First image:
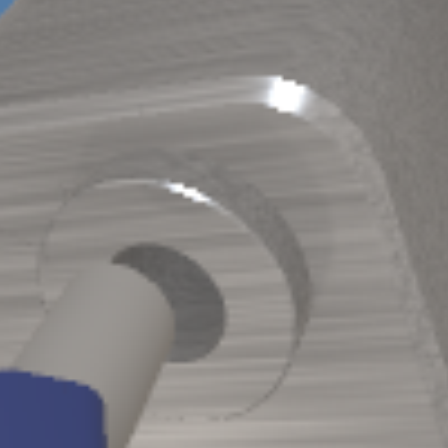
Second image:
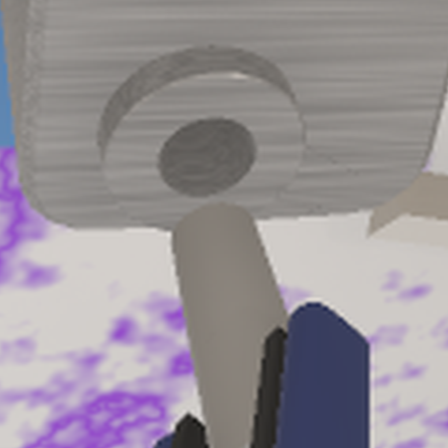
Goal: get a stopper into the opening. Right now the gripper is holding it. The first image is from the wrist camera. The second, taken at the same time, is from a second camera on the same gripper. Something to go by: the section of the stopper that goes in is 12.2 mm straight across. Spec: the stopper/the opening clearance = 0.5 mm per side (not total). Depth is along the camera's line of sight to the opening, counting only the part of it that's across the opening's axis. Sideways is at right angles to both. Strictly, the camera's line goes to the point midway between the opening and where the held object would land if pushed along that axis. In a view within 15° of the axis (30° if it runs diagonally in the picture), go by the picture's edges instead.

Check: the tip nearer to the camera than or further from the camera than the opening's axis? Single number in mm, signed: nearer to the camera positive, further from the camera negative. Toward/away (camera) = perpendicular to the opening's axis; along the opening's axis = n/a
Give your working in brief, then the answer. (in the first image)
The first image: tip at (119, 315), opening at (162, 303)
The second image: tip at (213, 235), opening at (207, 157)
Let g be the gap along the axis, d the offset away from the first image's camera, and s the offset to the right in the first image
s ≈ -3.0 mm
In the first image it looks 3.0 mm out along the axis: 0.63 g + 0.78 d + 0.01 s = 3.0
In the second image it looks 9.7 mm out along the axis: 0.67 g - 0.36 d - 0.65 s = 9.7
Solving: g = 9.5 mm, d = -3.8 mm
Final answer: 3.8
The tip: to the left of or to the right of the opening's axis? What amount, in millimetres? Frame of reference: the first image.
Left, 3.0 mm
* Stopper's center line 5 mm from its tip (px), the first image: (101, 347)
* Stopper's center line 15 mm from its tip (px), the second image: (237, 323)
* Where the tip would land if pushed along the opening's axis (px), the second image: (200, 186)
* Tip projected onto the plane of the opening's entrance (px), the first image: (150, 259)
